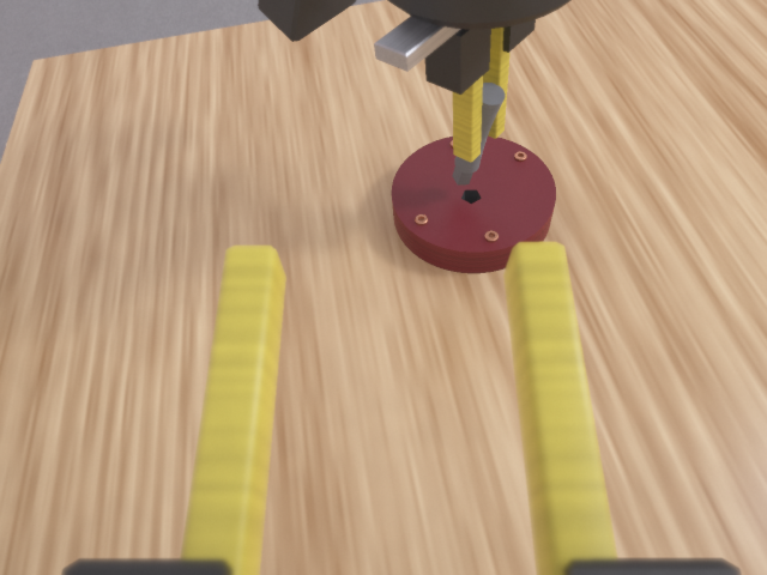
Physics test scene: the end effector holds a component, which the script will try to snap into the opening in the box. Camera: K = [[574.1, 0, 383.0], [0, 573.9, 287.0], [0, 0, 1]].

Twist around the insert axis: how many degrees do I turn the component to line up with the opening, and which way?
25°, counterclockwise
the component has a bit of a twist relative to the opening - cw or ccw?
cw
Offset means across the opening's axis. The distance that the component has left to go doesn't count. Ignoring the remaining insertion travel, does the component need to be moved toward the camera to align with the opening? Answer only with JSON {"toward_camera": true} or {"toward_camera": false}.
{"toward_camera": true}
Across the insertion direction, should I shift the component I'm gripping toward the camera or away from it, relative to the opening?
I should shift it toward the camera.
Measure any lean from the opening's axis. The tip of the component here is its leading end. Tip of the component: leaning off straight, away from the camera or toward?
Away
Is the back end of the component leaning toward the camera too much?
Yes
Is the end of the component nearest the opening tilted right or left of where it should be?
left
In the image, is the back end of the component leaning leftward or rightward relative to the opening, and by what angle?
Rightward, 10°
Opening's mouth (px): [471, 196]
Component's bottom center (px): [461, 178]
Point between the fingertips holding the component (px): [479, 143]
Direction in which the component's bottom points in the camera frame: [-0.08, 0.42, 0.90]
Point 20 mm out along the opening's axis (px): [473, 165]
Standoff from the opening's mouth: 10.4 mm
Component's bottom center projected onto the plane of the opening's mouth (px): [461, 194]
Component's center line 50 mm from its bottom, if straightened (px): [465, 88]
